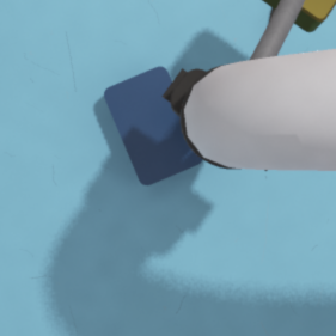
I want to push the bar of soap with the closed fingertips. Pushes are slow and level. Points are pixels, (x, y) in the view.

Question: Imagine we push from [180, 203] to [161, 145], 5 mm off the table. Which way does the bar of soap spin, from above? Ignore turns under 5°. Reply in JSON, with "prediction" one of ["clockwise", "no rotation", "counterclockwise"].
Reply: {"prediction": "no rotation"}

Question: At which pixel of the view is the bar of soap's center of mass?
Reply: [153, 126]

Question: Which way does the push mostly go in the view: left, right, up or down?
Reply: up
